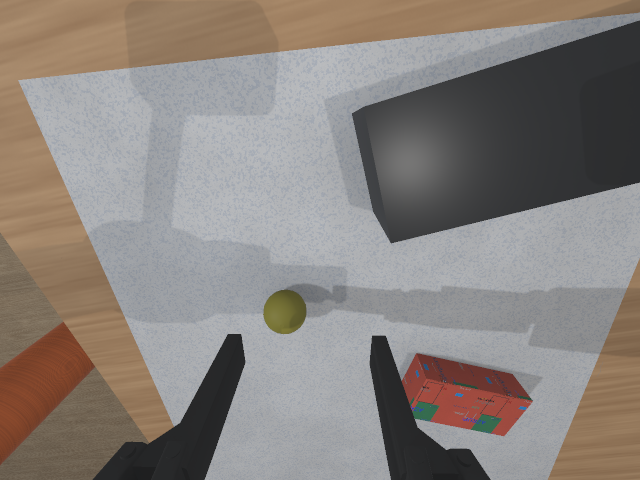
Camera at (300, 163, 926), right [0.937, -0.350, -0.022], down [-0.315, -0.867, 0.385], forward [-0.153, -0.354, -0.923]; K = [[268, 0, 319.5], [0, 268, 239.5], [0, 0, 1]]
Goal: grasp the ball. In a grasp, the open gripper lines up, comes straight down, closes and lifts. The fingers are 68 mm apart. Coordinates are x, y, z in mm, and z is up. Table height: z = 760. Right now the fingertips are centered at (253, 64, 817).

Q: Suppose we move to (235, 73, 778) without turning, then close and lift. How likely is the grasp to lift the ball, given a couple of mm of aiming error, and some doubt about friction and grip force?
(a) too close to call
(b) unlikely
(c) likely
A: a

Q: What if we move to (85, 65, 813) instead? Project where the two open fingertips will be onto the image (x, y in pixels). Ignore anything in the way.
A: (12, 409) and (115, 411)

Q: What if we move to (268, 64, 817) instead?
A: (269, 341) and (398, 342)

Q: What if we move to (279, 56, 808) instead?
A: (296, 334) and (417, 335)

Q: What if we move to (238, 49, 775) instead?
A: (251, 325) and (347, 326)
